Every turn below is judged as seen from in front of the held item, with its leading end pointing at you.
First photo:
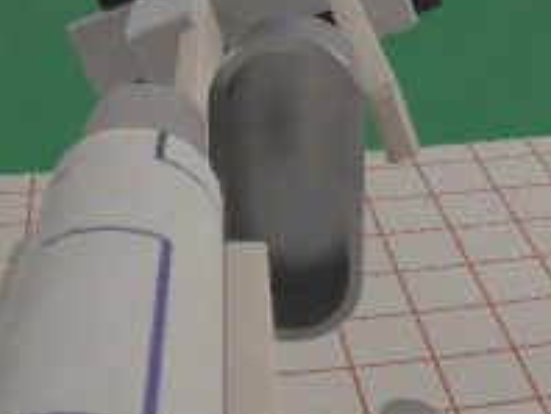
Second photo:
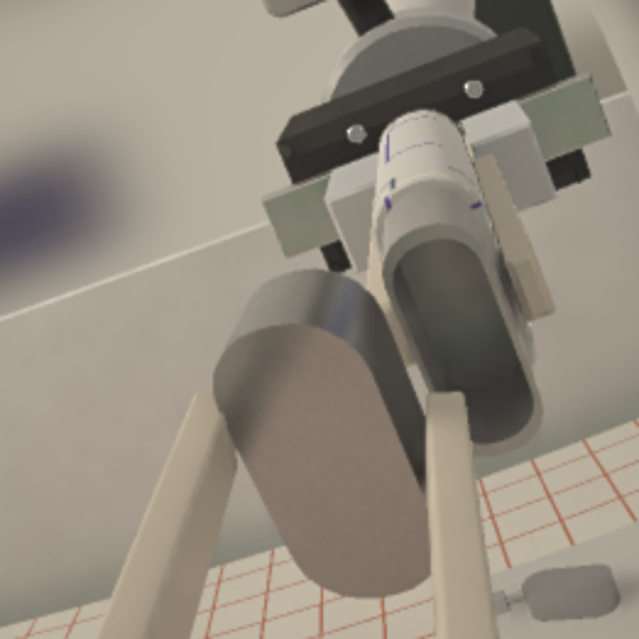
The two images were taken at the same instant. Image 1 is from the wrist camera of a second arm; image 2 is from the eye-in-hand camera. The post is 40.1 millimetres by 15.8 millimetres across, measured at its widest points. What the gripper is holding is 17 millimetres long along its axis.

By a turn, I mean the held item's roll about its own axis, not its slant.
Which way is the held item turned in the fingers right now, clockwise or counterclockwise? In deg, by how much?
19 degrees clockwise
